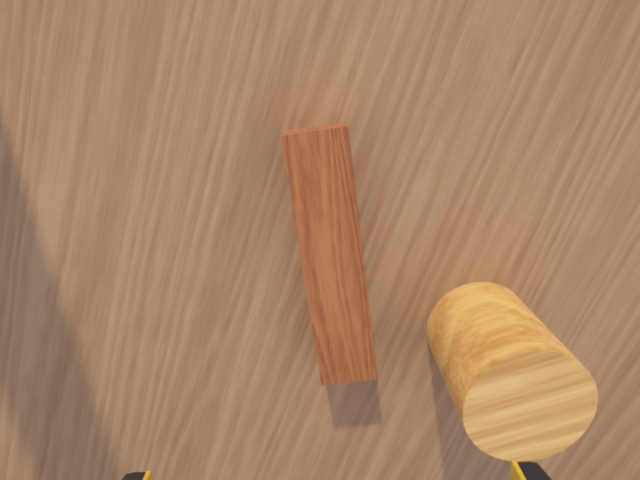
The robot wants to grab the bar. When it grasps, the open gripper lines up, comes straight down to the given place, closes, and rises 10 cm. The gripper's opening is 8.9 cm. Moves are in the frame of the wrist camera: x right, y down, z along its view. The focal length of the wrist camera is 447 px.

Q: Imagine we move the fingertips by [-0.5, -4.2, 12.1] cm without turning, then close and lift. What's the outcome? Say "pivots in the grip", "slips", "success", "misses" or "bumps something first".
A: success

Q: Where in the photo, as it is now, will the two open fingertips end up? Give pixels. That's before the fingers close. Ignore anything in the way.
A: [229, 273] and [401, 268]

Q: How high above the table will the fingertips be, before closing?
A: 0.7 cm
